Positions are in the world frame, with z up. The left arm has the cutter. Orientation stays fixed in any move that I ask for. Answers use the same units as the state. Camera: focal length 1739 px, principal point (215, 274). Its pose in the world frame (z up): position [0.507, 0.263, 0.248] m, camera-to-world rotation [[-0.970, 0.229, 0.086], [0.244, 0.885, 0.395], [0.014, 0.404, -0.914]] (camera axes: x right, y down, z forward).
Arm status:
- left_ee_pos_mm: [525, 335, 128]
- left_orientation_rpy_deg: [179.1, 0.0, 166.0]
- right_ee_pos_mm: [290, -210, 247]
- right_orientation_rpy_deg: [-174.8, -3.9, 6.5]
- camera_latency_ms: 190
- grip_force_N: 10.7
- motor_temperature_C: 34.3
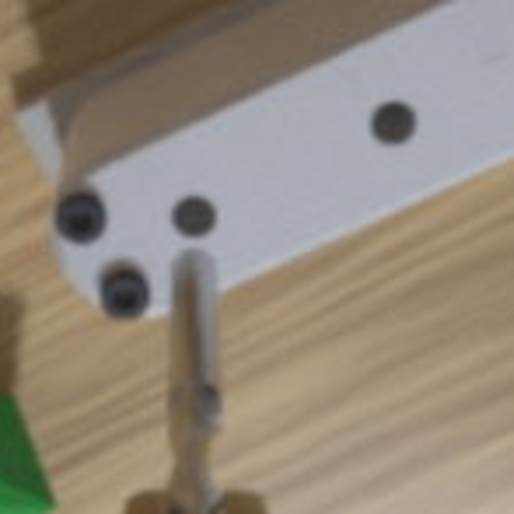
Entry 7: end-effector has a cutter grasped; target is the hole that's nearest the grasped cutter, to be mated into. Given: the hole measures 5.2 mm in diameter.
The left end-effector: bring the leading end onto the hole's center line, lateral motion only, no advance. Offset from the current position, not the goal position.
[0, 0, 0]
